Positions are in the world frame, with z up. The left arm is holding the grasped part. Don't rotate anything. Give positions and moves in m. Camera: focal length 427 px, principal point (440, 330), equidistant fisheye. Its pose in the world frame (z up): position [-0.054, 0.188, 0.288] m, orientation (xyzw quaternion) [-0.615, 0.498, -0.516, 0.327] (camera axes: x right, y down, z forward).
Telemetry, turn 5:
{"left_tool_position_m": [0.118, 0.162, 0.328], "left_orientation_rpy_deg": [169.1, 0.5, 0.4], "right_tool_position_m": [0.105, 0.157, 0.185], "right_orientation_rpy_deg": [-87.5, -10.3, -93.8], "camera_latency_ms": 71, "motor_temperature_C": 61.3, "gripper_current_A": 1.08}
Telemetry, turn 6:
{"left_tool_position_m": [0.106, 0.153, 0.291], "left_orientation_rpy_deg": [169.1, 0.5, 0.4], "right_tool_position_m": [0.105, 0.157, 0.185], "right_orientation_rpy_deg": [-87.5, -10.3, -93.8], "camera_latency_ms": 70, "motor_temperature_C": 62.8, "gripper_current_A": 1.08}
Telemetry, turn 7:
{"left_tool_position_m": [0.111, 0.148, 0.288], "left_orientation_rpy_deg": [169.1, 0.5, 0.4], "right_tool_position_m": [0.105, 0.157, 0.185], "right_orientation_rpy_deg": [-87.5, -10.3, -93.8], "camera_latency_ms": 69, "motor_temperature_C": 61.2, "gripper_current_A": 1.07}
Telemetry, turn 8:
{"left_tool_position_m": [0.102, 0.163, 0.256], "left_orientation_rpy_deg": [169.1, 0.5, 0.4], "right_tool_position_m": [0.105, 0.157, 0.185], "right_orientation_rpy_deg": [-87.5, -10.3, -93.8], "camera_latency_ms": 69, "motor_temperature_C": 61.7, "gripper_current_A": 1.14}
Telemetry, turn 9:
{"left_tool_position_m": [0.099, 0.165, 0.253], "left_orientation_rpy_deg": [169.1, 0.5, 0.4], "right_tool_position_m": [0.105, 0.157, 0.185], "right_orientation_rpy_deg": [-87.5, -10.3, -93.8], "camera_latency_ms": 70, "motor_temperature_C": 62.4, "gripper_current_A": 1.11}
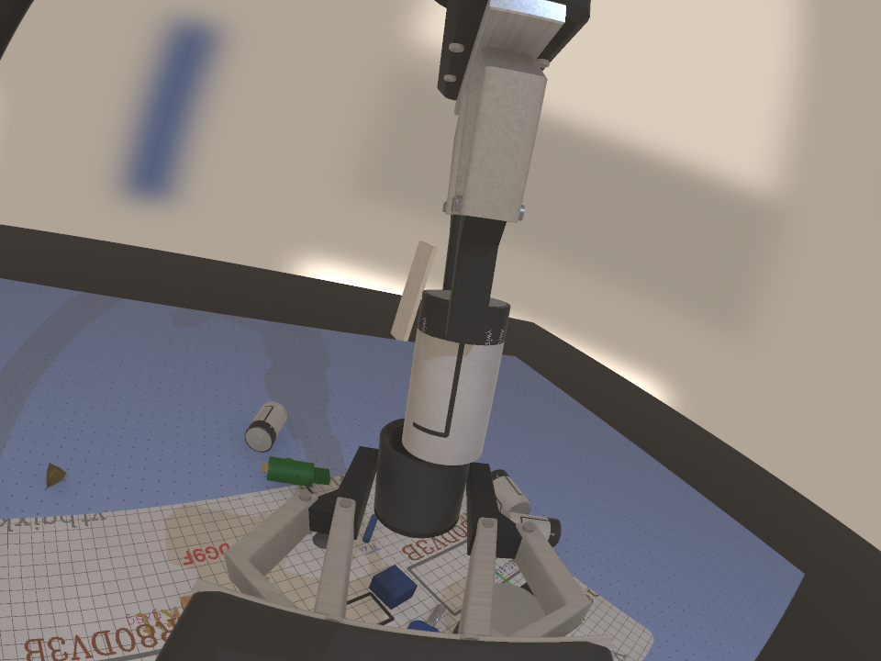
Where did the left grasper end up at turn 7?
[0.111, 0.148, 0.288]
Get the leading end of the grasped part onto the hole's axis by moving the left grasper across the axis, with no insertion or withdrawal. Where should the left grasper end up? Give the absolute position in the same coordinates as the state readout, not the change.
[0.110, 0.171, 0.252]
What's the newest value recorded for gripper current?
1.11 A
